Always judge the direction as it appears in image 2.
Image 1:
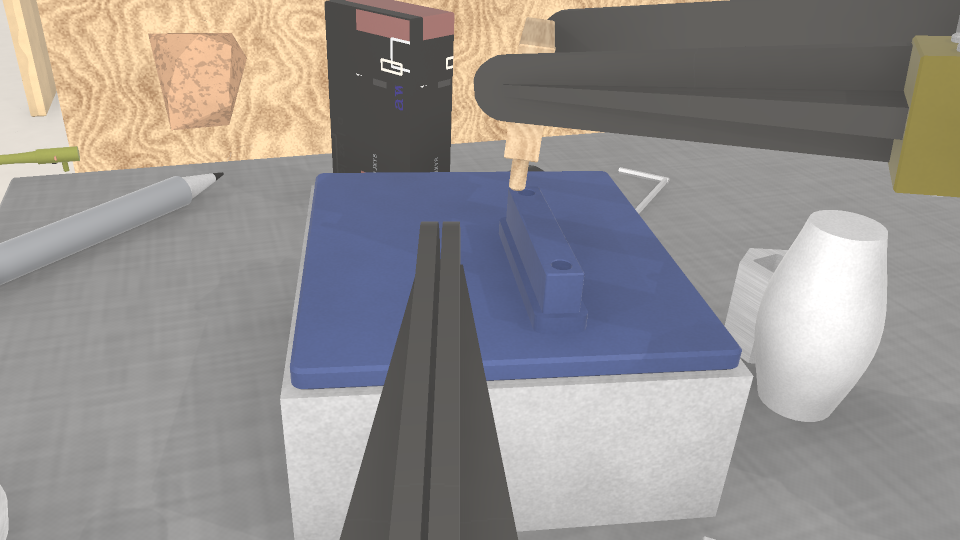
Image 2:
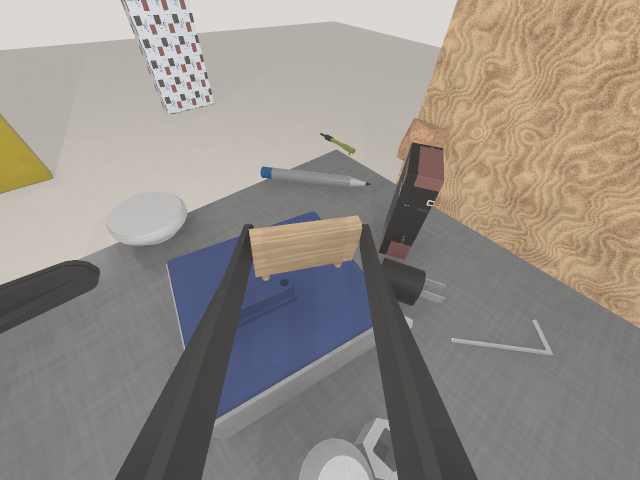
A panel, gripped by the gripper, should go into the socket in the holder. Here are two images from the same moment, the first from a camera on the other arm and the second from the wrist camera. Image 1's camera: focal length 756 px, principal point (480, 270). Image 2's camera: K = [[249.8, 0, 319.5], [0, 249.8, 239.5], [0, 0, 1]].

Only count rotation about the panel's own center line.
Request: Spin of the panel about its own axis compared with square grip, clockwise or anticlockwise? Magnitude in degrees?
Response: Anticlockwise, 15.6 degrees

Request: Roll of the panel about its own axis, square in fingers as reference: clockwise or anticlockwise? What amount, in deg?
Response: Anticlockwise, 15.6 degrees
